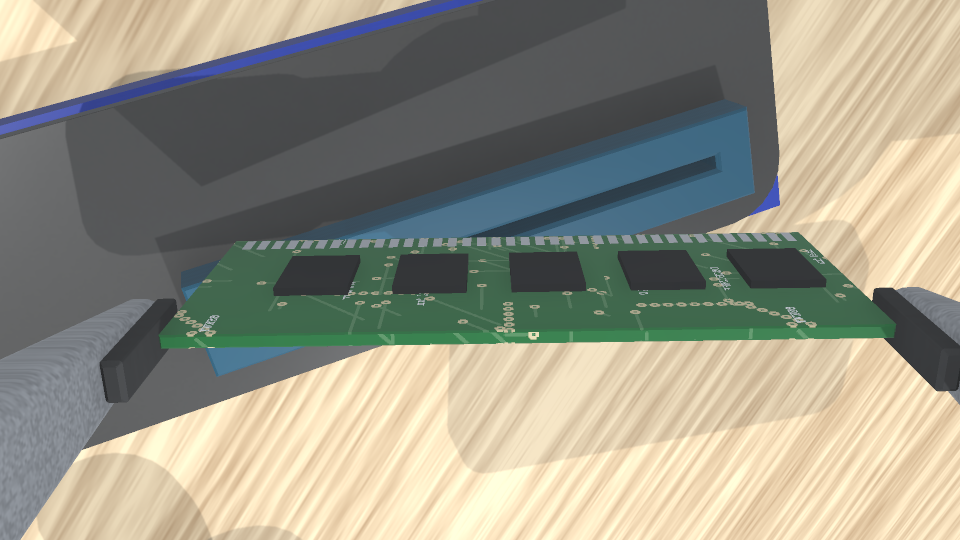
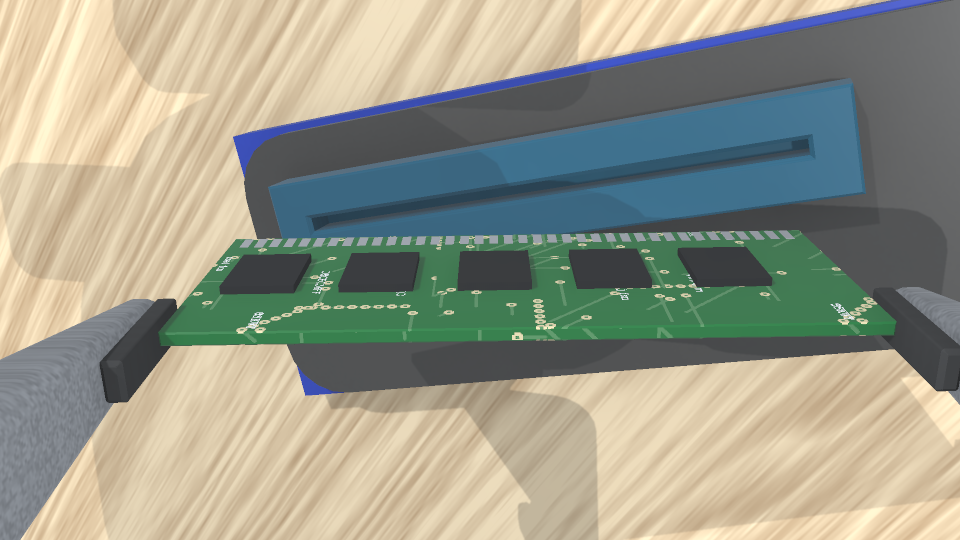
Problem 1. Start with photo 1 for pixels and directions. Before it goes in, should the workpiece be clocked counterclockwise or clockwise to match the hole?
counterclockwise

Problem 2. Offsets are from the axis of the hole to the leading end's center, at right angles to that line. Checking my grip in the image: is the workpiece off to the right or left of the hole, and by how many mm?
Left, 1.0 mm

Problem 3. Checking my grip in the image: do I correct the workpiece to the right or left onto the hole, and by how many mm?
Right, 1.0 mm

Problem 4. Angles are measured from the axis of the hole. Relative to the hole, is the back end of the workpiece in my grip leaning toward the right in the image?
No

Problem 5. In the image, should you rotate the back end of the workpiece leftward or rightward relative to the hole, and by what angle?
Rightward, 18°

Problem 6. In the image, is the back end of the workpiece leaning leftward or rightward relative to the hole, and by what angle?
Leftward, 18°

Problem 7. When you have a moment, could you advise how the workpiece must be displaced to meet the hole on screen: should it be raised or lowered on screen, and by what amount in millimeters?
Lowered, 4.0 mm

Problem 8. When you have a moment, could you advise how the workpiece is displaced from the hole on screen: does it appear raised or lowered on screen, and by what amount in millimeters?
Raised, 4.0 mm

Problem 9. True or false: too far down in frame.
False
